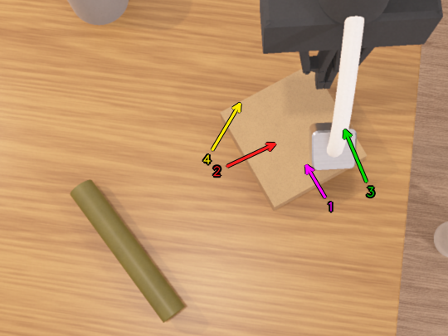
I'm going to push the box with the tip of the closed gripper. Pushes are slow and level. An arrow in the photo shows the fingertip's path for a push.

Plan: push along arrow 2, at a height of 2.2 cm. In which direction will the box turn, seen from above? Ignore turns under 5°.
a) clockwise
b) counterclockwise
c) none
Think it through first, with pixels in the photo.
The push goes from [227, 166] to [274, 144].
In the photo, it goes mostly right.
The center of mass is at [292, 137].
The push's line passes through the center of mass.
Pushing right, through the center of mass, slides it with almost no turn.
Answer: c
